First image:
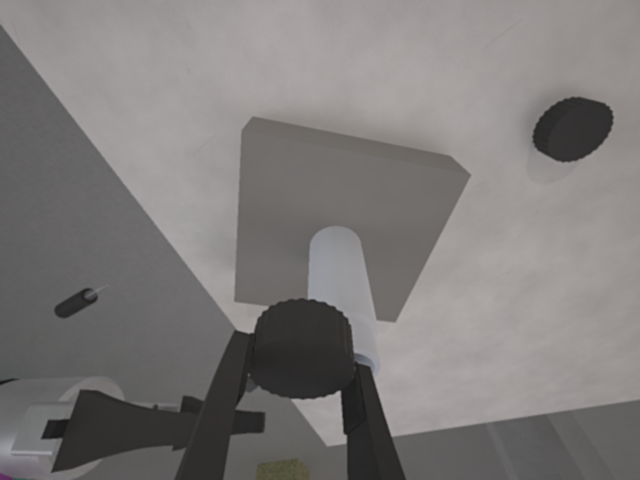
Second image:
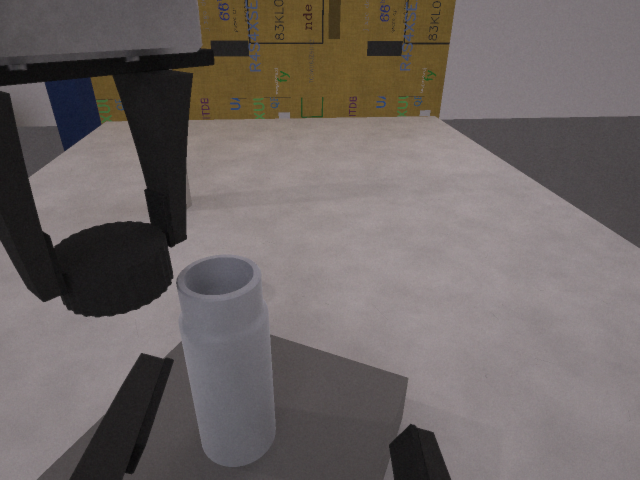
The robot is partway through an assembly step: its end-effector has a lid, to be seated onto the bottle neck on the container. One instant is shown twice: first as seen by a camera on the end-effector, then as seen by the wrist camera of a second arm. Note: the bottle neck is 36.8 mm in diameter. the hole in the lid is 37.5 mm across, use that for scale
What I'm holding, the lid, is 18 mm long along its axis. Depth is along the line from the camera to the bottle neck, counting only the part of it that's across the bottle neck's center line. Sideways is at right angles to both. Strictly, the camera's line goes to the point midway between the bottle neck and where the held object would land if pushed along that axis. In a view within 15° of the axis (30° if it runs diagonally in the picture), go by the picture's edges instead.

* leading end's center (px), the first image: (303, 332)
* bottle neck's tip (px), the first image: (345, 369)
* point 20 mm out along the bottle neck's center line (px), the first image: (348, 410)
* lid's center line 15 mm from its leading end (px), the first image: (301, 363)
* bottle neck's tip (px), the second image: (219, 274)
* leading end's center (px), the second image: (120, 284)
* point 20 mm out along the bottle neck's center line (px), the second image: (214, 235)
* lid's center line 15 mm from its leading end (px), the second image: (111, 253)
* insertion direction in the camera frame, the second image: [-0.01, 0.88, 0.48]
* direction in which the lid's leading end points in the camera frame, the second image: [0.00, 0.87, 0.50]
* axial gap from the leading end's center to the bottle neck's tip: 3.3 mm
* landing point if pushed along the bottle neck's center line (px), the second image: (121, 290)
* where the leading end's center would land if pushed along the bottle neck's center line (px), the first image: (303, 326)
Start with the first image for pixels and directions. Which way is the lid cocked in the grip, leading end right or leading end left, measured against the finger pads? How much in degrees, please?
right, 2 deg
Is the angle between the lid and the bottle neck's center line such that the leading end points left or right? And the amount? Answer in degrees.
right, 1 deg
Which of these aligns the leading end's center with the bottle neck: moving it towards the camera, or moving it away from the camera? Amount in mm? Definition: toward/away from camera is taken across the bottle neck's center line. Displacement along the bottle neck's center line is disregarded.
away, 34.9 mm
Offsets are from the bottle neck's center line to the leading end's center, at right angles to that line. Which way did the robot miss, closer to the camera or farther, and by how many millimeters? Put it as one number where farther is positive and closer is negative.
-34.9 mm
